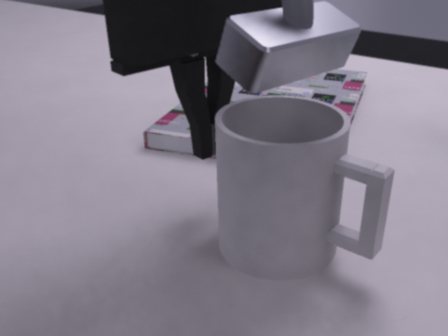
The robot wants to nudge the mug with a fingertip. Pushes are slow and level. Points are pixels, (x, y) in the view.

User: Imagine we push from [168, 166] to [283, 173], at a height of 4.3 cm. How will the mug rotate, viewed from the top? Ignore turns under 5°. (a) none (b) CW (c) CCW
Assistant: b
